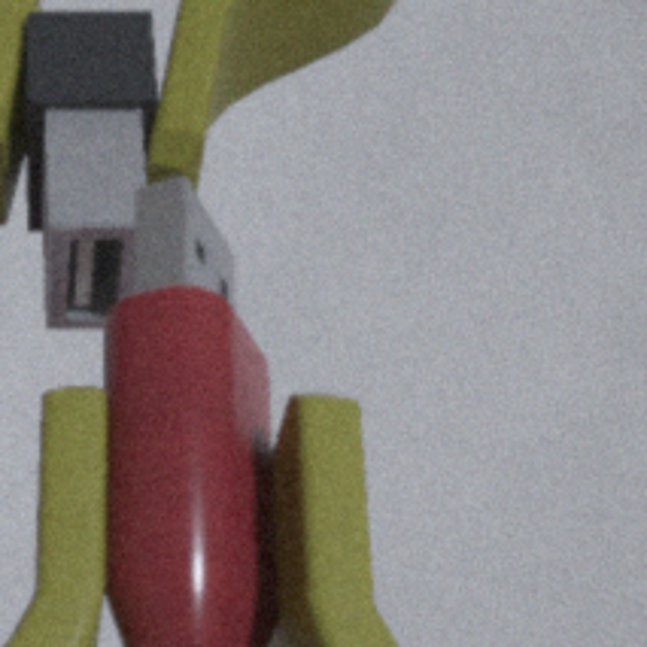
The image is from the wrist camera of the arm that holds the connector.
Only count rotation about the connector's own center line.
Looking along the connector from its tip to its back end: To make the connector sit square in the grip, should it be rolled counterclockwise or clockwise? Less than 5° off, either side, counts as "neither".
counterclockwise
